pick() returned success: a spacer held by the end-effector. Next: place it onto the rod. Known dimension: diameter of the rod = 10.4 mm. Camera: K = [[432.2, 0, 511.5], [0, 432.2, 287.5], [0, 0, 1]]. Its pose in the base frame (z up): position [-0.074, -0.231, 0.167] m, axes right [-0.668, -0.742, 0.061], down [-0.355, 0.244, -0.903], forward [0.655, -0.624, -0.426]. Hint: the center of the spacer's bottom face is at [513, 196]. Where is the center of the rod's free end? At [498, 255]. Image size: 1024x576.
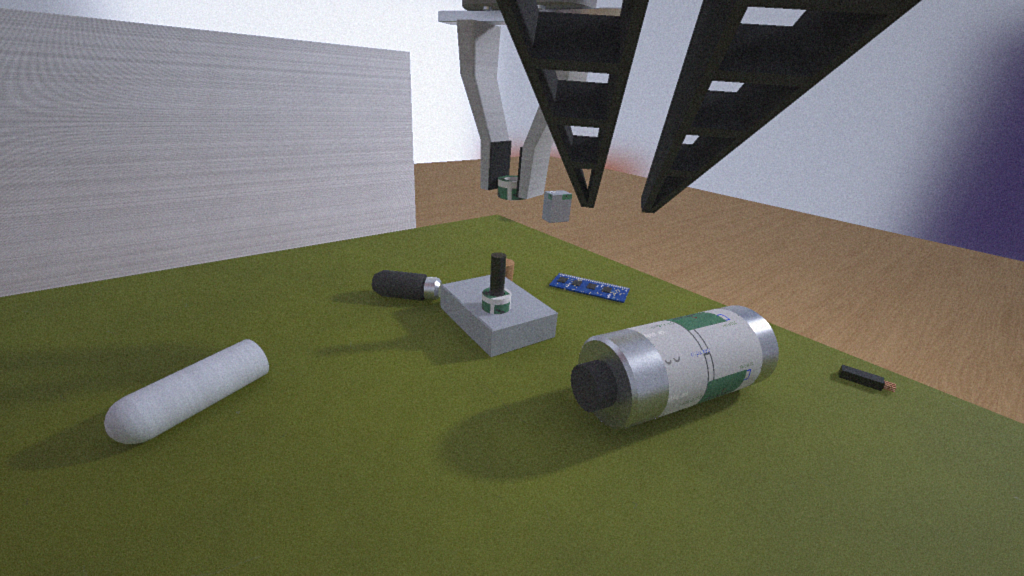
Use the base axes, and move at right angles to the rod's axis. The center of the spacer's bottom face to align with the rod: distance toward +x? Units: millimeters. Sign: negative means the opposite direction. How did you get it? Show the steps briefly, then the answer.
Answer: Move to the right ≈ -7.4 mm, along [-0.67, -0.74, 0.00]
Move further from the camera ≈ -9.4 mm, along [0.74, -0.67, 0.00]
x: -7.4 × -0.67 + -9.4 × 0.74 = -2.0 mm
=> -2.0

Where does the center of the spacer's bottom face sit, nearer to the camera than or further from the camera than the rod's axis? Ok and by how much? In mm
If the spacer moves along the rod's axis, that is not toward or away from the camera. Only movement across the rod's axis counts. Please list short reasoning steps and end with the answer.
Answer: Leading end at [513, 196], rod at [498, 255]
Gap along the axis ≈ 38.0 mm
Pushed straight on, it lands at [509, 250]
Its miss has a component of 4.9 px further from the camera
Scale that way ≈ 0.52 px/mm
Offset = 4.9 / 0.52 = 9.4 mm
=> Further, 9.4 mm

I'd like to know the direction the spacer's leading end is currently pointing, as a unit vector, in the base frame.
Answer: [-0.02, -0.03, -1.00]

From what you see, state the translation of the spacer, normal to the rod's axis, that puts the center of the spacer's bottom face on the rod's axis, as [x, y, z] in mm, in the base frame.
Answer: [-2.0, 11.8, 0.0]

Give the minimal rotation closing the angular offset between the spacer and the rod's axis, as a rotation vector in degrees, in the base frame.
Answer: [2, -1, 0]

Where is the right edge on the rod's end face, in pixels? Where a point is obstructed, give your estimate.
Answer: [506, 255]

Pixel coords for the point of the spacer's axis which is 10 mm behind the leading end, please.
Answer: [513, 181]

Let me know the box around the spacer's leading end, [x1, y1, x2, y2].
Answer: [497, 192, 528, 200]

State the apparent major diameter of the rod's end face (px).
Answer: 15 px

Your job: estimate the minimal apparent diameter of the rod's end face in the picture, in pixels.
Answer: 5 px

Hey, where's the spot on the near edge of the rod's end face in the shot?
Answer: [498, 257]

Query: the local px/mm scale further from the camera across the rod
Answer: 0.5

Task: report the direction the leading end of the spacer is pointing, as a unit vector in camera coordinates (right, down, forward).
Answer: [-0.03, 0.90, 0.44]

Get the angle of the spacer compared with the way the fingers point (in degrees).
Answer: 3°

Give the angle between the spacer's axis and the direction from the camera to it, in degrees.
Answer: 76°
